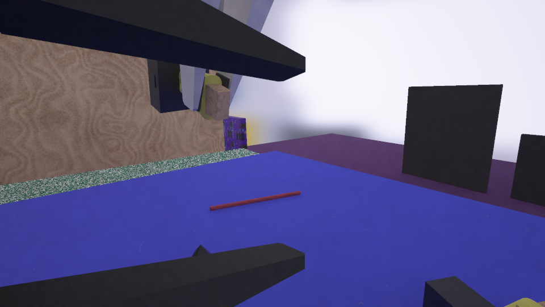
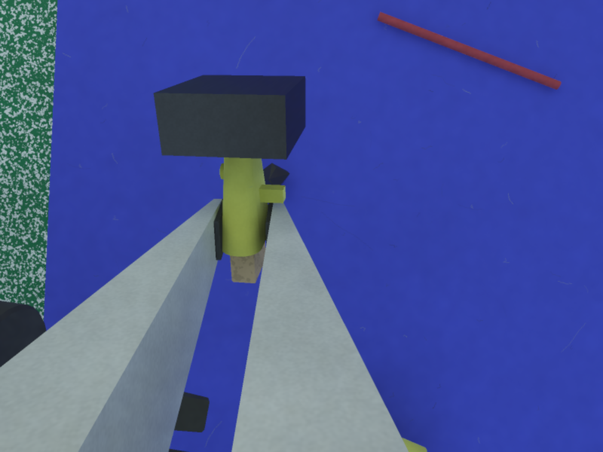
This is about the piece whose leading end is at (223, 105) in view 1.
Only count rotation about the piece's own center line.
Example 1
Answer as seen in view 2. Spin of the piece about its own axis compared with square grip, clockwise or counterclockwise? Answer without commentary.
Clockwise

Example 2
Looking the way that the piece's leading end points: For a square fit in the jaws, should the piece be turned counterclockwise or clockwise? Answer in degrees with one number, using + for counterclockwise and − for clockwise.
8

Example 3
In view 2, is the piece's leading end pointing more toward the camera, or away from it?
Away

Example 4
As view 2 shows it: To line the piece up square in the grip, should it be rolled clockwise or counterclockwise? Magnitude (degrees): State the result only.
Counterclockwise, 8°

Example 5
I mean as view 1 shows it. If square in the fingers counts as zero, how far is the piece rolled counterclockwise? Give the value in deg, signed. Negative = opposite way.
8
